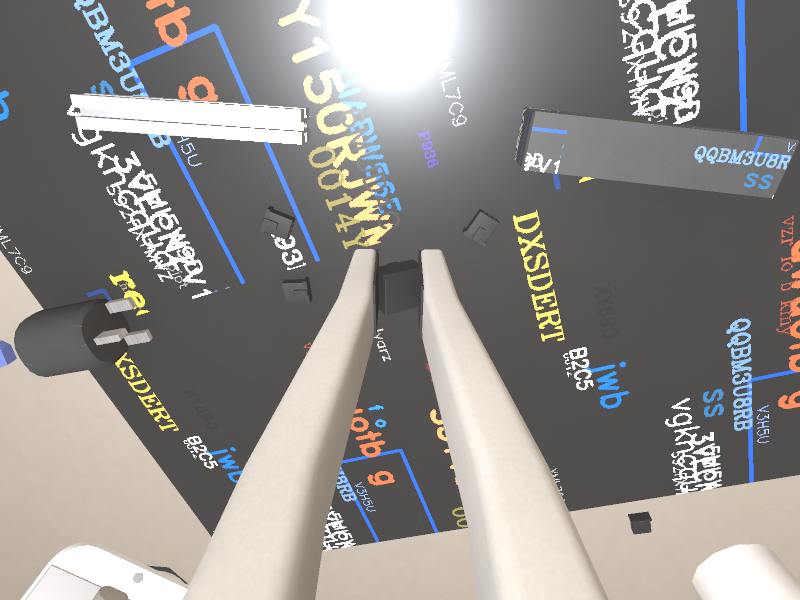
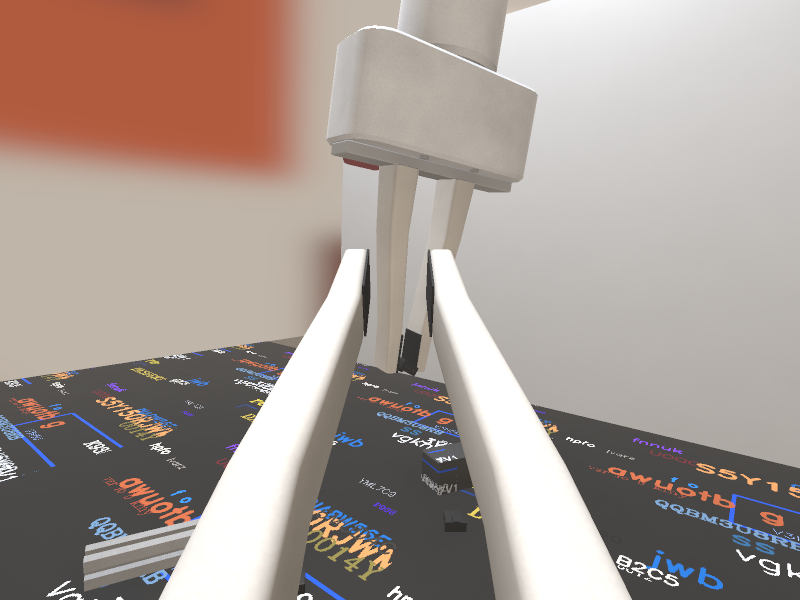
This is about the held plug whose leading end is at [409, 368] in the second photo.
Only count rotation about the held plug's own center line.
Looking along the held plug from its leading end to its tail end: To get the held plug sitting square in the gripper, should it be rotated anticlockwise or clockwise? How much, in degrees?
Anticlockwise, 29°

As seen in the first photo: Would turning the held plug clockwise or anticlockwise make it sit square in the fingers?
Clockwise

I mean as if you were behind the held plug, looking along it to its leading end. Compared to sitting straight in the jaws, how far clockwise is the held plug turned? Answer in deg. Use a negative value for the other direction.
-29

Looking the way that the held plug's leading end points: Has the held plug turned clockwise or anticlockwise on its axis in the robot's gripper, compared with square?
Anticlockwise

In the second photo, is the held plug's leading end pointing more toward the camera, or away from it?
Toward
